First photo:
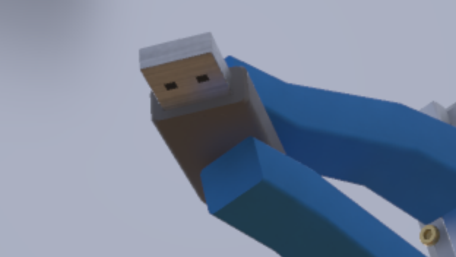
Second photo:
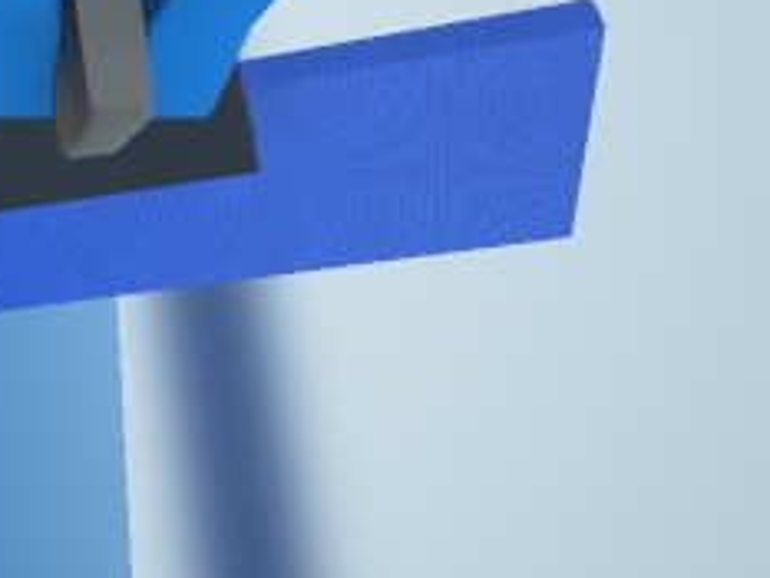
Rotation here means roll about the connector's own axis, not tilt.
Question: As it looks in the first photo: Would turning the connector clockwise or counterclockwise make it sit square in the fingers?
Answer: Counterclockwise
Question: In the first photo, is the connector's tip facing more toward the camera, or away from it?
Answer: Toward
